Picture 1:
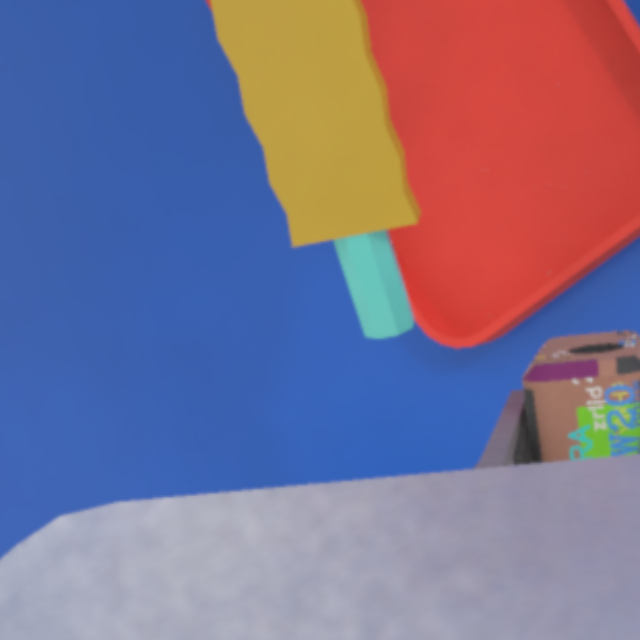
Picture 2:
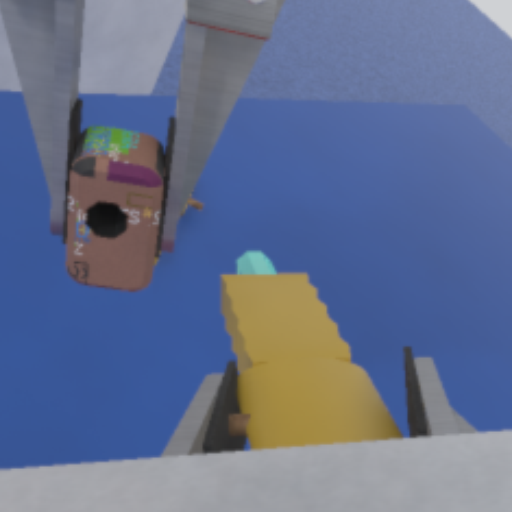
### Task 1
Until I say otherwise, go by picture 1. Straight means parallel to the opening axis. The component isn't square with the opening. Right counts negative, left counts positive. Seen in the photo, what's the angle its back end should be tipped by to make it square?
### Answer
-6°
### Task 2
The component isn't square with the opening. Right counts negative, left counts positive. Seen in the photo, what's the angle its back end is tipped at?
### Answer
6°
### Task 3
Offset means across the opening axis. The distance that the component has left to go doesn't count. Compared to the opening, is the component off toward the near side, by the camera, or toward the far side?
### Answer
Toward the far side, 8 mm.
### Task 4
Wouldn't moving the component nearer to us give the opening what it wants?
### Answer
Yes
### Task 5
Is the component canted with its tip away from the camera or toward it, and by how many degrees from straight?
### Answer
Tip away from the camera, 12°
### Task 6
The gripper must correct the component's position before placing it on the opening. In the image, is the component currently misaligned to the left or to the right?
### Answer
To the left
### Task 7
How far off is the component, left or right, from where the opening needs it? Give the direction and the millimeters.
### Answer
31 mm left
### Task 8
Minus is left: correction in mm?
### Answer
31 mm
